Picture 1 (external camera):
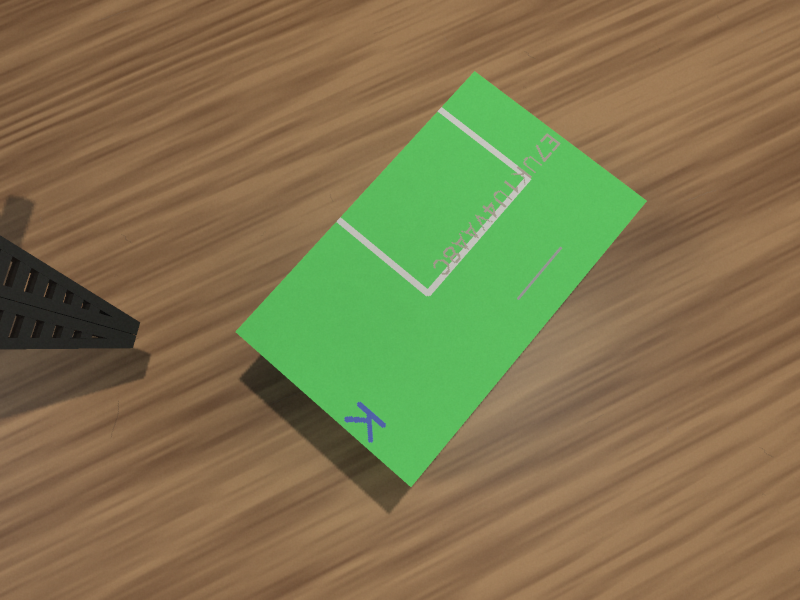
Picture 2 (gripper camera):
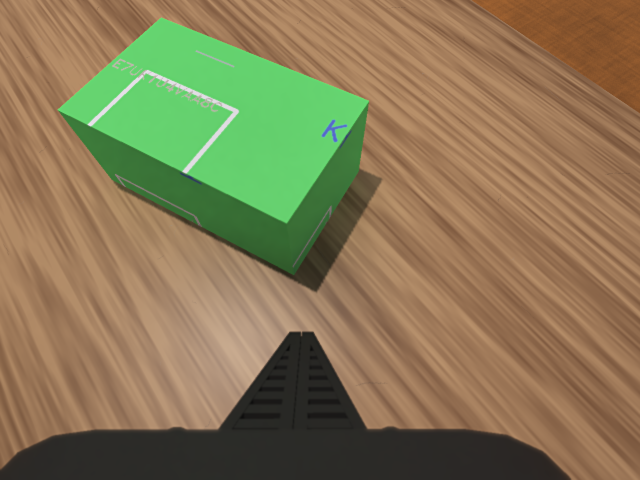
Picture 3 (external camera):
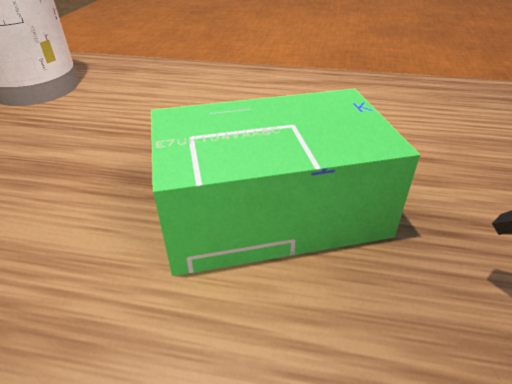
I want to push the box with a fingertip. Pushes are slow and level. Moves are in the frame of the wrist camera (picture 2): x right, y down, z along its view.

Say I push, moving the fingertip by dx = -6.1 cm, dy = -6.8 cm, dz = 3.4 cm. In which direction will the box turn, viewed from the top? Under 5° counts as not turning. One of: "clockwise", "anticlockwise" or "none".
clockwise

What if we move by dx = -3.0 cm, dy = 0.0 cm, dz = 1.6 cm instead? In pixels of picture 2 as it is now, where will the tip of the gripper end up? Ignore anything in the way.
(221, 327)

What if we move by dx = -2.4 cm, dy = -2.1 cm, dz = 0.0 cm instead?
(229, 276)

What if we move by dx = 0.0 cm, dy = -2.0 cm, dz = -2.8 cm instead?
(296, 287)

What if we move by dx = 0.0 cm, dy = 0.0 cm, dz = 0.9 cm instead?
(302, 332)

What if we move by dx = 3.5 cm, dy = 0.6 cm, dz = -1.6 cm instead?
(418, 370)

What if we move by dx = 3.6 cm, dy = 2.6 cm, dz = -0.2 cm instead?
(413, 420)

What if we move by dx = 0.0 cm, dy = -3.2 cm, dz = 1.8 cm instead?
(303, 242)
